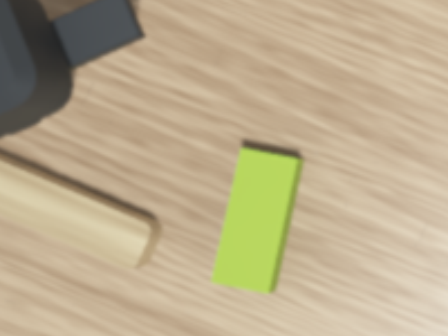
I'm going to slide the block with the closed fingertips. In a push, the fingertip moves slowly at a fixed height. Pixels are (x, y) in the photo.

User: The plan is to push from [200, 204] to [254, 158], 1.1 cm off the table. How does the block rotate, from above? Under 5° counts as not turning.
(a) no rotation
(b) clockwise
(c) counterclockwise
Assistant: b
